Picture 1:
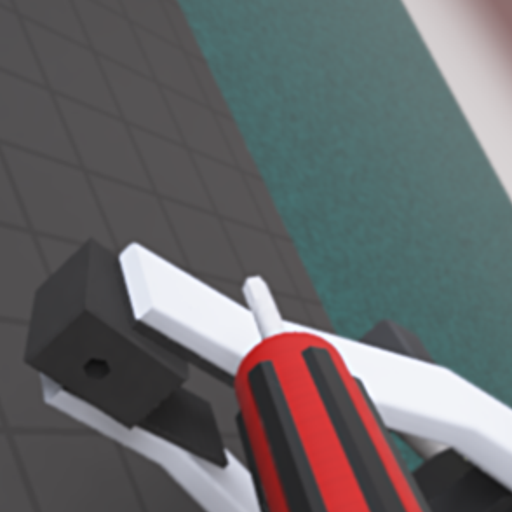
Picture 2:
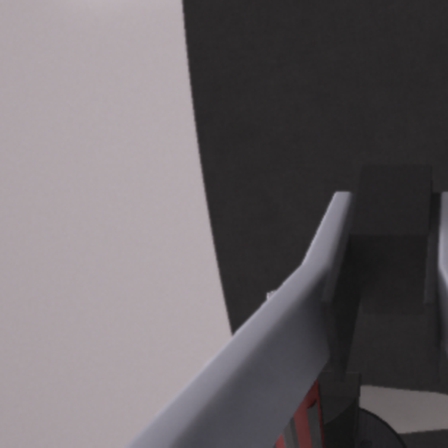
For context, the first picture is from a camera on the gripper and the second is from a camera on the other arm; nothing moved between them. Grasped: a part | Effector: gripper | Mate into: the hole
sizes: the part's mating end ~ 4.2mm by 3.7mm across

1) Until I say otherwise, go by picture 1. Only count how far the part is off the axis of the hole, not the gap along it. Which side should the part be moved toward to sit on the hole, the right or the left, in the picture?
left
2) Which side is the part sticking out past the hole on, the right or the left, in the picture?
right
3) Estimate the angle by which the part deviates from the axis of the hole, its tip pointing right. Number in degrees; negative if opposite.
-3
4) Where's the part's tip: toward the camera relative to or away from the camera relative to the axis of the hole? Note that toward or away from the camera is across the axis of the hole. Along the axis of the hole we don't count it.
toward
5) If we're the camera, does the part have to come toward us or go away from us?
away from us
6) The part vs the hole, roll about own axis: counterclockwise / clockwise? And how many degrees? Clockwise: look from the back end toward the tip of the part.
counterclockwise, 22 degrees
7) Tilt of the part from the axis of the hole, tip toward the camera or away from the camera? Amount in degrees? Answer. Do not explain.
away, 6 degrees
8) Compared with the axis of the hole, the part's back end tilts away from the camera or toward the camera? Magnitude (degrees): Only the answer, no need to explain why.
toward, 6 degrees
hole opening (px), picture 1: (96, 368)
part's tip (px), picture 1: (254, 286)
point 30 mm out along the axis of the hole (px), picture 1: (90, 471)
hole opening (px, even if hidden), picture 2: (405, 273)
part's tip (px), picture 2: (274, 296)
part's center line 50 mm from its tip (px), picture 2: (290, 396)
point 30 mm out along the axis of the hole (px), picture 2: (413, 344)
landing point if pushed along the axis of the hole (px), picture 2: (274, 295)
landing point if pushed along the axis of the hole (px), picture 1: (254, 285)
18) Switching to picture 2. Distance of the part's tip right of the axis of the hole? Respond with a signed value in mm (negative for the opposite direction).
-33.2
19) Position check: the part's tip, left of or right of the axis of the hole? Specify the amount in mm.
left, 33.2 mm
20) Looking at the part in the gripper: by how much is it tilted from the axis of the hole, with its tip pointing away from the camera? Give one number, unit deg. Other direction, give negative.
-4
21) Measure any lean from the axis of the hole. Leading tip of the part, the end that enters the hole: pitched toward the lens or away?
Toward the lens
